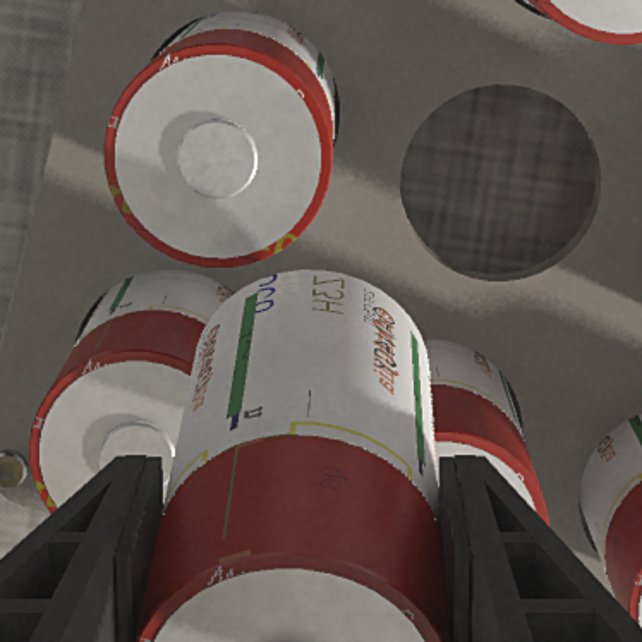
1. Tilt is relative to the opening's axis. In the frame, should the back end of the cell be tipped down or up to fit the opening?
up

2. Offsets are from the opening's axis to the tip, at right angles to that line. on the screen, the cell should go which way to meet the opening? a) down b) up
b

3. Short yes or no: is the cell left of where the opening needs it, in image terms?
Yes

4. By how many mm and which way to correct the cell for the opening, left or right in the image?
25.0 mm right
